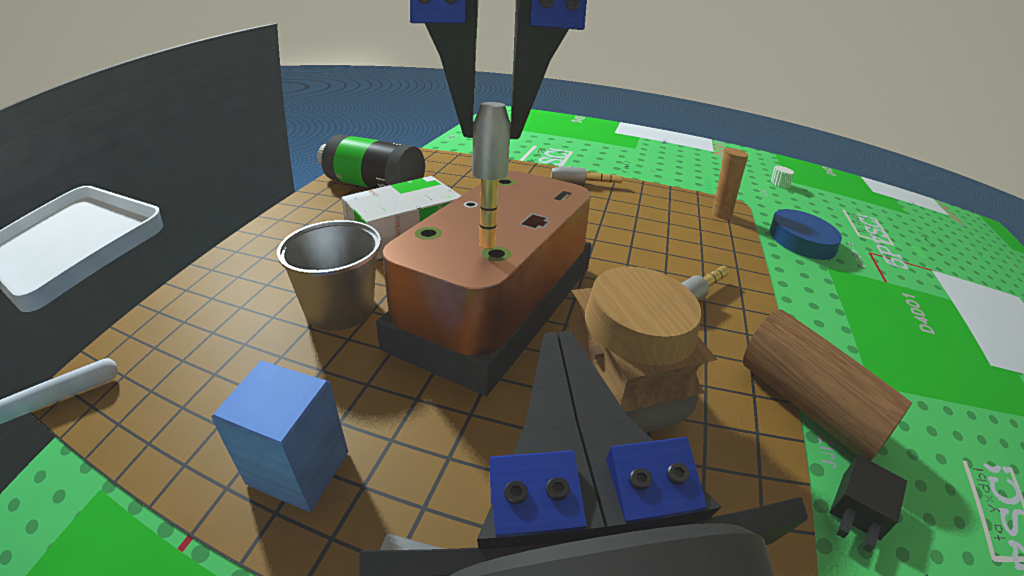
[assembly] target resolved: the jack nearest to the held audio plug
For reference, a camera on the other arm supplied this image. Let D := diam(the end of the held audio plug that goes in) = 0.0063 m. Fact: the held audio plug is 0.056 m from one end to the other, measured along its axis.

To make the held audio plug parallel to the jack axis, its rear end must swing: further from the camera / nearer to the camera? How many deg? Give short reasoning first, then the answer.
If it were straight, the held audio plug would be seen about 61° from end-on
It's seen about 63° from end-on
Its rear end leans 63 - 61 = 2° further from the camera, so its bottom points nearer to the camera
=> 2 deg nearer
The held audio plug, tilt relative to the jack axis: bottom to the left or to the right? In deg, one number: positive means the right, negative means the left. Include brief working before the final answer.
Bottom at (487, 247)
50 mm back along its center line: (492, 120)
If it were straight, that would be at (490, 122)
The difference has a component of 1.3 px to the right
At about 2.86 px/mm, that's 1.3 / 2.86 = 0.5 mm
Its rear end leans asin(0.5 / 50) = 1° that way, so its bottom points to the left
=> -1
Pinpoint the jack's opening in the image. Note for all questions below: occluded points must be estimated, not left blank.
(496, 253)
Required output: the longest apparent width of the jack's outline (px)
17
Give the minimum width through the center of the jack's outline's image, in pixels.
8
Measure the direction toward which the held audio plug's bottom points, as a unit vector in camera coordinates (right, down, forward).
[-0.05, 0.85, 0.52]
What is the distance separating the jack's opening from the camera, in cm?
20.3 cm
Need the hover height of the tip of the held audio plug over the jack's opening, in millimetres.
2.8
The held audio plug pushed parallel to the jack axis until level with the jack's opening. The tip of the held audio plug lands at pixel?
(487, 253)
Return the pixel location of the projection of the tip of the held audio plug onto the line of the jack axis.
(496, 247)
